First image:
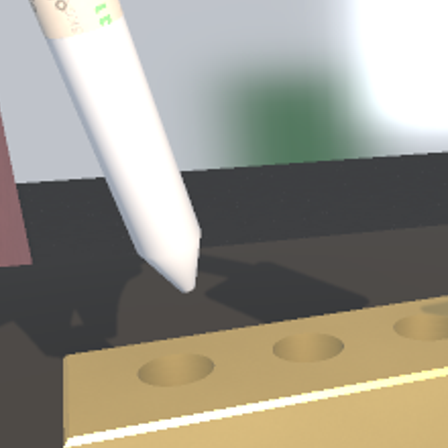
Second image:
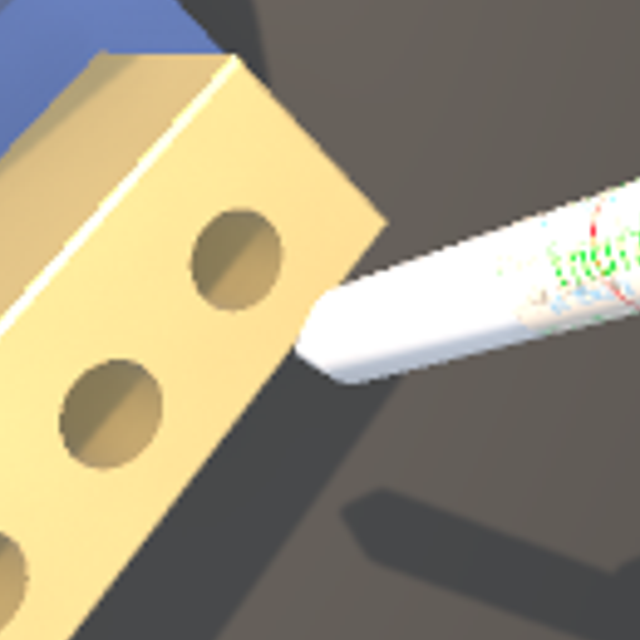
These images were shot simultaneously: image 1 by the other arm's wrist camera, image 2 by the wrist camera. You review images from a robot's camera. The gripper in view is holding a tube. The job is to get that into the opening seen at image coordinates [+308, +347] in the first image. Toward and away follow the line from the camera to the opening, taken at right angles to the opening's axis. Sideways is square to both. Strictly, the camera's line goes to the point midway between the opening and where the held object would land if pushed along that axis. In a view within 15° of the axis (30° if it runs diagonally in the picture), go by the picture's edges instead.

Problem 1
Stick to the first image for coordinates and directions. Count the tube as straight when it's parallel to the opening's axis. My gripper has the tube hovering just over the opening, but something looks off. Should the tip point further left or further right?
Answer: Further left.
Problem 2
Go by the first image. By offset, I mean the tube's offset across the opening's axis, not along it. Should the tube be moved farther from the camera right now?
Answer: No
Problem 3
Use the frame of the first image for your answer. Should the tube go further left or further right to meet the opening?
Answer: right
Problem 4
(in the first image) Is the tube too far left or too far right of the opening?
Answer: left
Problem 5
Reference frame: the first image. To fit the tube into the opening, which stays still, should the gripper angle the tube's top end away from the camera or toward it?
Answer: Angle the top end 15 degrees away from the camera.
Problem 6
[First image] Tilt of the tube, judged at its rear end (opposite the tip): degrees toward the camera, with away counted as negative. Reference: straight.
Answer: 15°
